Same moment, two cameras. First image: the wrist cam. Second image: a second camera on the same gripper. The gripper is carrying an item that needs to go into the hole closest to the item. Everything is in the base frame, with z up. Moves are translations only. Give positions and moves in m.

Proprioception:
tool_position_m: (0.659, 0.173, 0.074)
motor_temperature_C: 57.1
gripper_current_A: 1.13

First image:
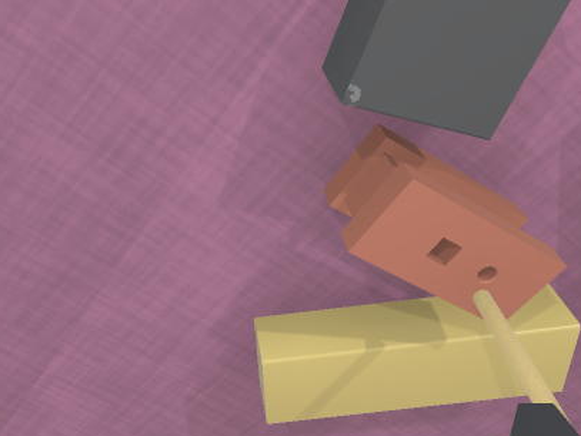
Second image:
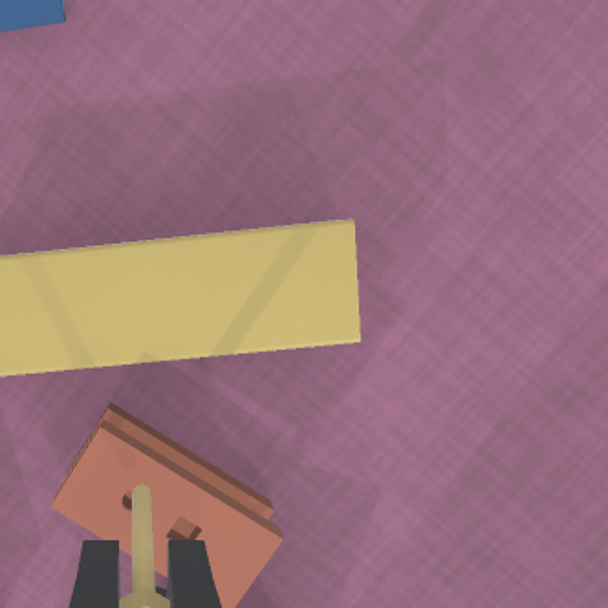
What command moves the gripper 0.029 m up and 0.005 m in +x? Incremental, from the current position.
(0.005, 0.000, 0.029)

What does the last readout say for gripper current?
1.13 A
